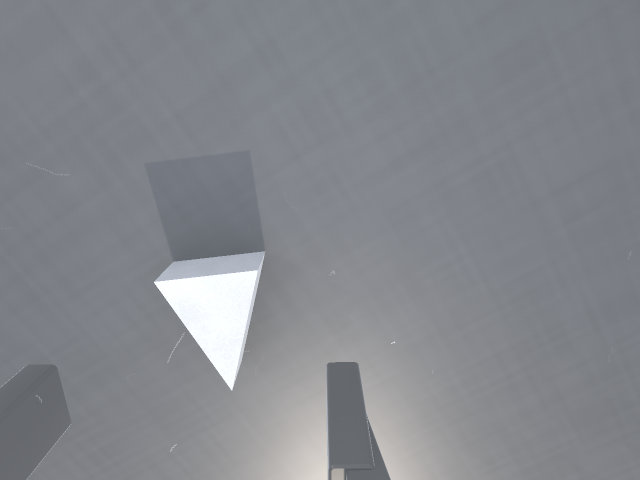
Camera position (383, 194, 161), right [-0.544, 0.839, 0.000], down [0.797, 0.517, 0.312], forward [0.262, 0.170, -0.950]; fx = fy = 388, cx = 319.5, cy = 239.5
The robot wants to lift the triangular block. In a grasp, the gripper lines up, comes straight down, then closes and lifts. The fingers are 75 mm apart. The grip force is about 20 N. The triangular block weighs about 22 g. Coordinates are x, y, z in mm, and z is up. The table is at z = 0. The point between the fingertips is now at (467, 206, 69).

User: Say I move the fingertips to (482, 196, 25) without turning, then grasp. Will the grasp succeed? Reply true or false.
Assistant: false

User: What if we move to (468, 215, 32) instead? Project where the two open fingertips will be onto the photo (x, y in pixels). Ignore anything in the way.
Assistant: (145, 342) and (342, 340)

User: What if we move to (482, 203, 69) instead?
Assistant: (36, 426) and (288, 424)

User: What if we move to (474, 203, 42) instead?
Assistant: (96, 352) and (306, 351)
